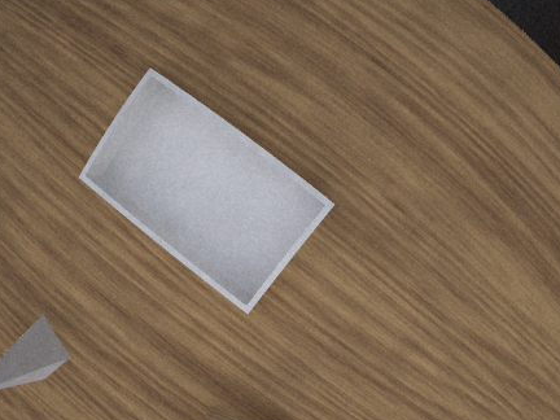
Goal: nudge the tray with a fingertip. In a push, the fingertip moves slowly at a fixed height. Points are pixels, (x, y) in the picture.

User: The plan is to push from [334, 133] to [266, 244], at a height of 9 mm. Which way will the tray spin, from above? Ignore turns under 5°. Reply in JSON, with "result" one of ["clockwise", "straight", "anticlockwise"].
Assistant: {"result": "clockwise"}
